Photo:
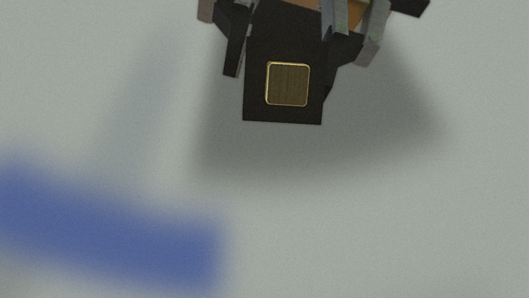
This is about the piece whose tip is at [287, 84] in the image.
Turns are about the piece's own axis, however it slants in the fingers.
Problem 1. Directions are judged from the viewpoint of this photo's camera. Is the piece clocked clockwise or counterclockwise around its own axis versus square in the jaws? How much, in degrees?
Counterclockwise, 12 degrees

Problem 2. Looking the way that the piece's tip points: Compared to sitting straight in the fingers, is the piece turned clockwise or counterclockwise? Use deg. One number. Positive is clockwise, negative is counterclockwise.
12

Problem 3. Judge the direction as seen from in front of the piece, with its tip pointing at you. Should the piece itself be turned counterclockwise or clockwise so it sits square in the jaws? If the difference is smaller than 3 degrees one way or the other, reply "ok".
Clockwise

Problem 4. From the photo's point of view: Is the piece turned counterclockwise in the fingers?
Yes
